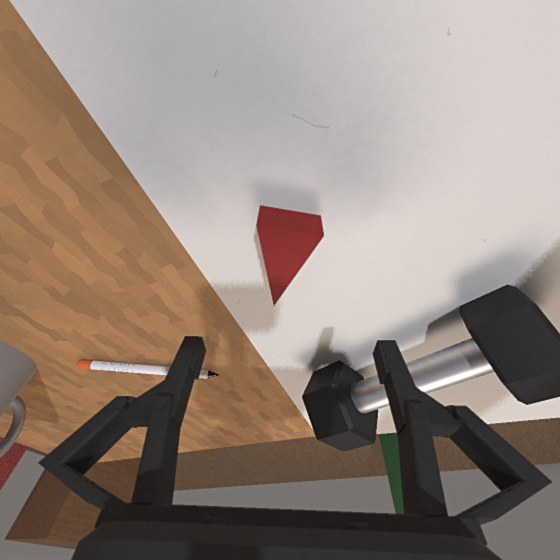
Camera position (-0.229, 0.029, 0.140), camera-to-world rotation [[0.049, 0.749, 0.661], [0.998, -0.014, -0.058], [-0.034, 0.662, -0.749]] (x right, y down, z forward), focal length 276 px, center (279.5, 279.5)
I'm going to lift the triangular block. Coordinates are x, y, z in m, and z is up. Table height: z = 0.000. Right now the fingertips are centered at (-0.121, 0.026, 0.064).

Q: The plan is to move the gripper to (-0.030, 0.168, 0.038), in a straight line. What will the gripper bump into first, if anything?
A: The dumbbell

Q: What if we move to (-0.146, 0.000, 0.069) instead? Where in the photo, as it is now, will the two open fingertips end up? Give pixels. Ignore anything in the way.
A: (125, 317) and (321, 320)

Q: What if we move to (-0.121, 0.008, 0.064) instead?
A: (167, 343) and (334, 346)

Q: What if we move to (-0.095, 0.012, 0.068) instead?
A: (189, 378) and (340, 382)

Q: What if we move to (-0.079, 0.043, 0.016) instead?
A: (259, 321) and (373, 323)
